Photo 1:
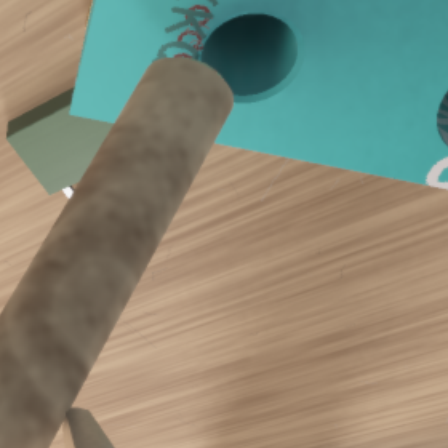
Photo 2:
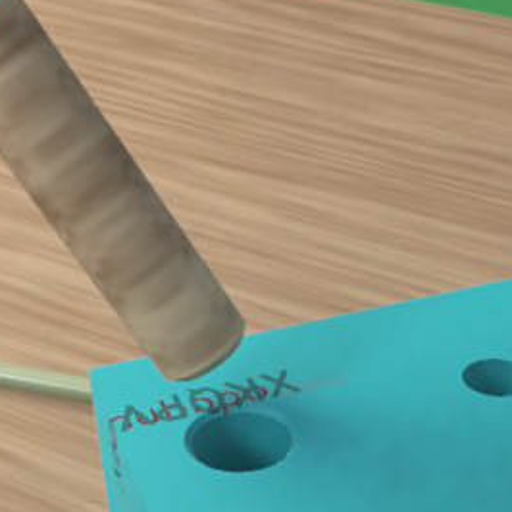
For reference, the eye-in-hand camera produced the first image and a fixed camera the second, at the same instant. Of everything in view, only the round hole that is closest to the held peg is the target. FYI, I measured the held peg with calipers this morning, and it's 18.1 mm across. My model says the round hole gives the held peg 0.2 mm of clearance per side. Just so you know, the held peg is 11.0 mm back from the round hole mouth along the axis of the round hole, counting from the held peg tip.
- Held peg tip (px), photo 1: (192, 83)
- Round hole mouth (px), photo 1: (248, 58)
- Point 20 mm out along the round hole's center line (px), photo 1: (256, 109)
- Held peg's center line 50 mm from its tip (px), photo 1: (73, 292)
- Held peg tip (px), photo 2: (210, 357)
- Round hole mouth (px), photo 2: (241, 436)
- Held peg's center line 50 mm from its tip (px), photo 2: (44, 125)
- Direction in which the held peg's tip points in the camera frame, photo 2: [0.55, 0.75, 0.36]
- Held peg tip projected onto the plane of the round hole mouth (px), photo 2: (213, 406)
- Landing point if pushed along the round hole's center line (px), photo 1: (191, 56)
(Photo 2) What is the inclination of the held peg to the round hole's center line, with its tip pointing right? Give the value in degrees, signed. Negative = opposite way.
+30
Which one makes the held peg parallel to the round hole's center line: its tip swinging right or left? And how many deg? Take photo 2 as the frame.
Left, 30°
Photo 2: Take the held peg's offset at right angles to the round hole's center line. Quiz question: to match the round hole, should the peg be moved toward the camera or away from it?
Toward it
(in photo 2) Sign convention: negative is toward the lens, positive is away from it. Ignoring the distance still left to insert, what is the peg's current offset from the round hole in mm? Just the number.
10.1
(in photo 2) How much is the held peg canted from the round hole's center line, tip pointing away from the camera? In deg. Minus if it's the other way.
-11
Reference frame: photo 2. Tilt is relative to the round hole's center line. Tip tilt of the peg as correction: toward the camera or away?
As correction, the tip should be tilted 11° away from the camera.
